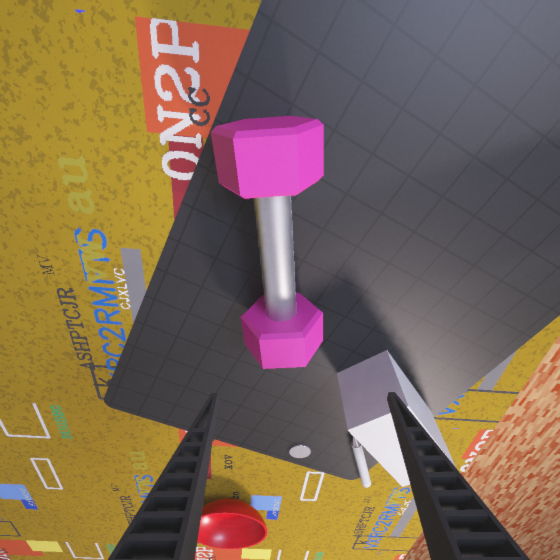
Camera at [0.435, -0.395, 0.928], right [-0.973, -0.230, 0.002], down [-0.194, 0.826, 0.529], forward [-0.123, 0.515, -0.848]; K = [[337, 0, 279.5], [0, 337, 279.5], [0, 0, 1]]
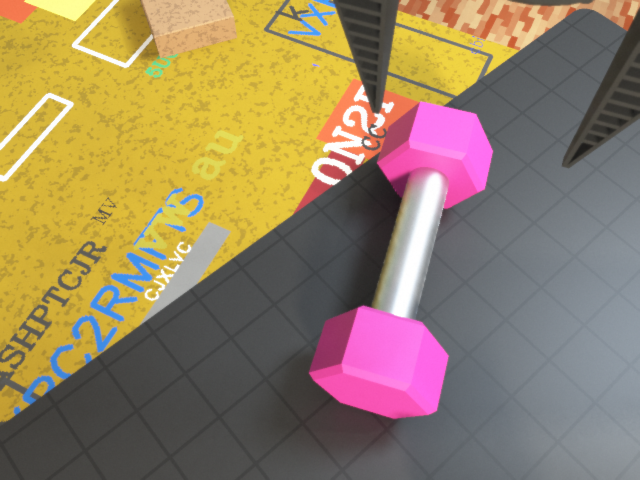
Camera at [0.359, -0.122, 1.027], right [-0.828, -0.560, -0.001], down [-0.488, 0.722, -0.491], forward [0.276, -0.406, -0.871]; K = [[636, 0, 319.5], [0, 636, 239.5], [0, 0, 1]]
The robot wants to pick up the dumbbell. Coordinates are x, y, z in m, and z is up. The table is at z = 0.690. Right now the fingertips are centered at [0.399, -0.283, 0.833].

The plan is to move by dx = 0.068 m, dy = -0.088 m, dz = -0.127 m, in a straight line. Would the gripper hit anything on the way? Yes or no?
Yes

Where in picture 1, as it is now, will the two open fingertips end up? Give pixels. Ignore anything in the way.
[156, 103] and [278, 102]

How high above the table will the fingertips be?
0.016 m

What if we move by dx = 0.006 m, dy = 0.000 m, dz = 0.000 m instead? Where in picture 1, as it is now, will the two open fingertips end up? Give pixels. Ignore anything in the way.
[204, 394] and [374, 393]

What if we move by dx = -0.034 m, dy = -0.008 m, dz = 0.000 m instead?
[299, 396] and [468, 395]

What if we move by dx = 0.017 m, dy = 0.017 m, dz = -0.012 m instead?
[180, 393] and [332, 392]

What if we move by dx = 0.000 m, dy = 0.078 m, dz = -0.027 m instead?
[207, 443] and [324, 442]

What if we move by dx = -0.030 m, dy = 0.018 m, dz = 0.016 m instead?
[277, 465] and [447, 464]

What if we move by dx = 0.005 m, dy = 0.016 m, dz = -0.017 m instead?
[209, 387] and [356, 386]

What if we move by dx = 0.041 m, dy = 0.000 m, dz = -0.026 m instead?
[141, 339] and [293, 338]
